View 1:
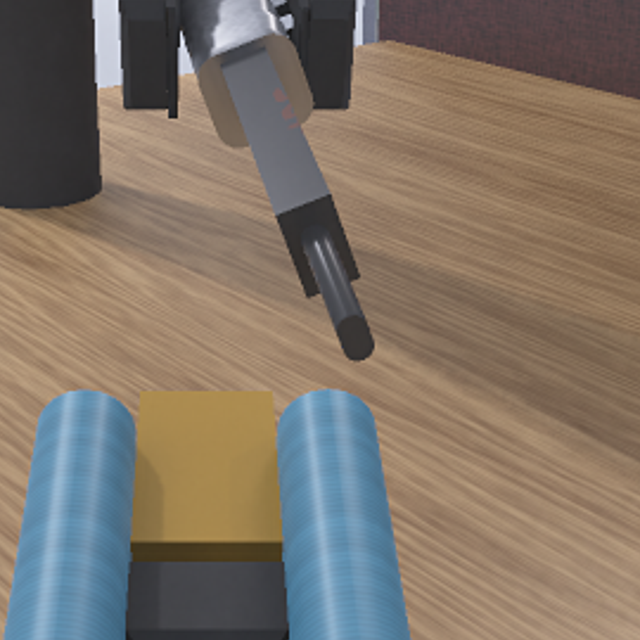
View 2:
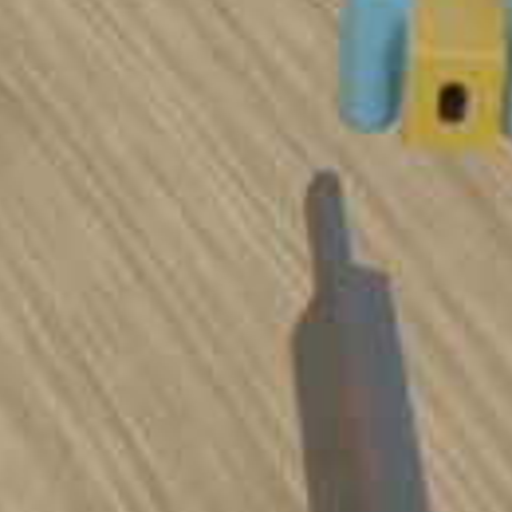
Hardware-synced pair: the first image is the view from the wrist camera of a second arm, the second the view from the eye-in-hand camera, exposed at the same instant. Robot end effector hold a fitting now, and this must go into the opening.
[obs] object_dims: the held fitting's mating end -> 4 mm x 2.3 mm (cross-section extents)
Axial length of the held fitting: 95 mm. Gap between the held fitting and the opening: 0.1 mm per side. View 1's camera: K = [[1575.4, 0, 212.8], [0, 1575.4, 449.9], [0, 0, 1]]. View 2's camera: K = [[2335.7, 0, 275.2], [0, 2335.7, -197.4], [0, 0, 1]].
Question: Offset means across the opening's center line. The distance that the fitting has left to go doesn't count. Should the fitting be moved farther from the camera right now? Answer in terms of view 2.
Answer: Yes

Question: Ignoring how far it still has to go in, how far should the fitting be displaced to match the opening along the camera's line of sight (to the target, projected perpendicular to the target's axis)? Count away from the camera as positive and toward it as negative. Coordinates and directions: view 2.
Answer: +1 mm

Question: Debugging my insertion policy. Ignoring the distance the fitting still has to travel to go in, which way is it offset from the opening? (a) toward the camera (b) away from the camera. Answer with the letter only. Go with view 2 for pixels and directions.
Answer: a

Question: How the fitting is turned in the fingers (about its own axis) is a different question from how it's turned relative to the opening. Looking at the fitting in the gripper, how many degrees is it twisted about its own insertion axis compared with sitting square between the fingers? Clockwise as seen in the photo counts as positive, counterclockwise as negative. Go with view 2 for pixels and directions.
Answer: 20°

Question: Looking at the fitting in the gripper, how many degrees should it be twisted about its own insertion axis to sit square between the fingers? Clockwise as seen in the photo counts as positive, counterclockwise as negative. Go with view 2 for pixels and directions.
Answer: -20°

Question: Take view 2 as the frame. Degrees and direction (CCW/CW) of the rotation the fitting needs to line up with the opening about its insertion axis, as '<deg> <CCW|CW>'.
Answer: 20 CCW

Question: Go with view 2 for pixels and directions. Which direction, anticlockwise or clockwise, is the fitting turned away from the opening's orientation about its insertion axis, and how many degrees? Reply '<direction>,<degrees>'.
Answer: clockwise,20

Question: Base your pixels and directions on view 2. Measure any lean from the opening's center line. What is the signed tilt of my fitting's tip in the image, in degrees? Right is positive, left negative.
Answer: -7°

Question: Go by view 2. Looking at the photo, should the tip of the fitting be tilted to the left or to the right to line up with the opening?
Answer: To the right.

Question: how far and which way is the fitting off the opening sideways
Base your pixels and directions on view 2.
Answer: 10 mm left

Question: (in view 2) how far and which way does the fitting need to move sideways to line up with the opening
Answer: 10 mm right
